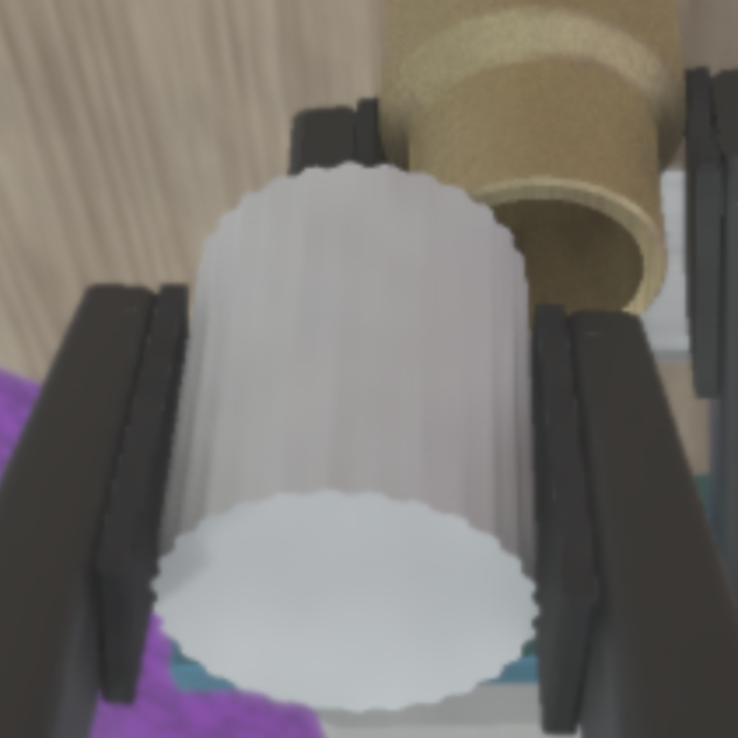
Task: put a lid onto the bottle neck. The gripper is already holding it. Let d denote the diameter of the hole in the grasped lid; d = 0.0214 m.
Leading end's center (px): (361, 287)
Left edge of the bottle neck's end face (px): (405, 272)
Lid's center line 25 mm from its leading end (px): (346, 551)
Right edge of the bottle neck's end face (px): (667, 274)
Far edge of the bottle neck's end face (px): (529, 355)
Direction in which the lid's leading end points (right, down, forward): [0.08, -0.73, 0.67]
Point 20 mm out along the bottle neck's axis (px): (542, 489)
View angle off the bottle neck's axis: 48°

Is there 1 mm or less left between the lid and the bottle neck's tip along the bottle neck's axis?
Yes
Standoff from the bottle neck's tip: 1 mm
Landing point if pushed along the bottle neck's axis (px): (361, 279)

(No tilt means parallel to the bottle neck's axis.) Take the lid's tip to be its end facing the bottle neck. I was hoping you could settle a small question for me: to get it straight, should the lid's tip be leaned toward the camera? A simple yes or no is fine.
Yes

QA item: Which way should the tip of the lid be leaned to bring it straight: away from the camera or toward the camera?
The tip should be leaned 3° toward the camera.

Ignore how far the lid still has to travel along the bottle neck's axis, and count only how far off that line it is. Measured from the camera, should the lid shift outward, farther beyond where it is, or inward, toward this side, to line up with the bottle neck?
Inward

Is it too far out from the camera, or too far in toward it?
Too far out from the camera, 1 mm.
